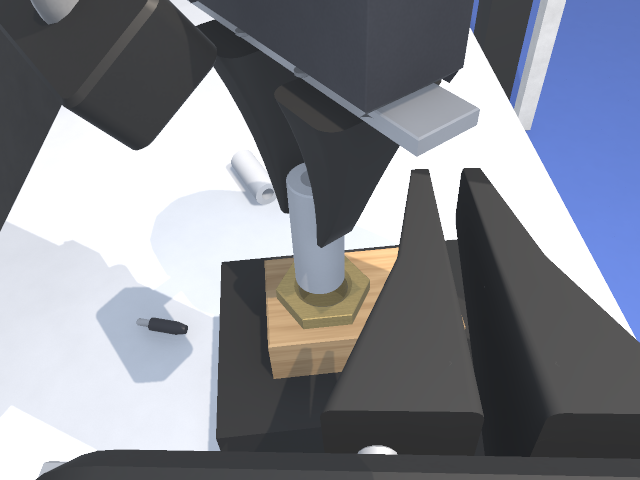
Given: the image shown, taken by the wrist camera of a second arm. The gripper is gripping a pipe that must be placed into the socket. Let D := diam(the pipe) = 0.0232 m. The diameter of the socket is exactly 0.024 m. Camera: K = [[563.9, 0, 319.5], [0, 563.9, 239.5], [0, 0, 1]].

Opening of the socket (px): (323, 284)
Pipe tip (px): (320, 274)
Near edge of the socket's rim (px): (324, 303)
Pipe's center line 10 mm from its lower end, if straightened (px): (319, 260)
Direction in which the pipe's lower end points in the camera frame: [0.03, 0.70, 0.72]
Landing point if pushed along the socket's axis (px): (320, 285)
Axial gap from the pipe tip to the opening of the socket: 7.9 mm
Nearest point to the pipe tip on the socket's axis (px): (322, 273)
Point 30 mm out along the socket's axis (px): (321, 240)
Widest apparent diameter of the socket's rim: 49 px
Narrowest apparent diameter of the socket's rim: 38 px
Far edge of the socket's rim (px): (322, 265)

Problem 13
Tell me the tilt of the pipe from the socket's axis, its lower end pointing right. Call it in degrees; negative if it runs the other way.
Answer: 0
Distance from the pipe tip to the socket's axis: 1.5 mm
